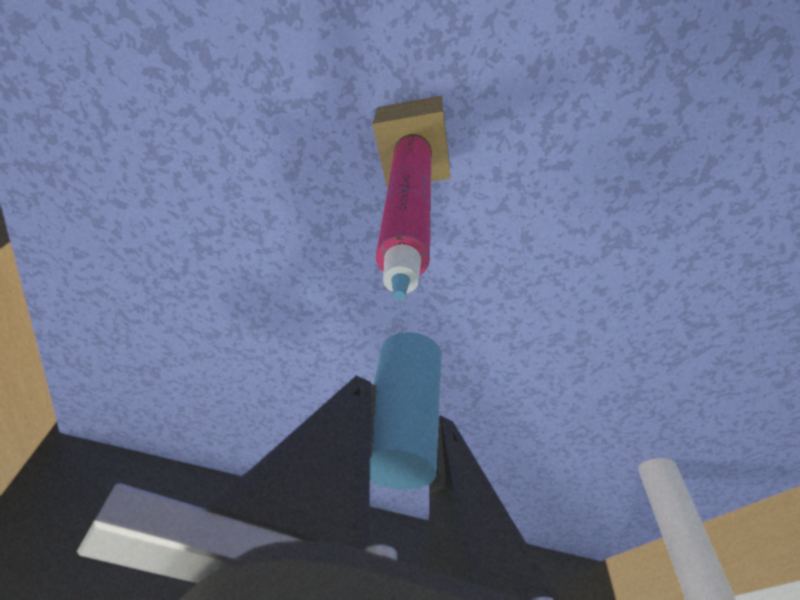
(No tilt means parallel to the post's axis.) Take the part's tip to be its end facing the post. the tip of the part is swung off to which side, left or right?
right

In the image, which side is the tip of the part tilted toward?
Right

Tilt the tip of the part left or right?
Left

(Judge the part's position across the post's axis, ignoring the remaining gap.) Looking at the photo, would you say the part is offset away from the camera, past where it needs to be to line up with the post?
Yes

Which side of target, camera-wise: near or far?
Far.

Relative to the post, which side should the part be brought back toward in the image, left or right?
Left

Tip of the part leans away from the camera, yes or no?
Yes

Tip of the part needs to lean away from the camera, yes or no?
No

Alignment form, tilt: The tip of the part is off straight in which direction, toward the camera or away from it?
The tip is off straight by 2° away from the camera.
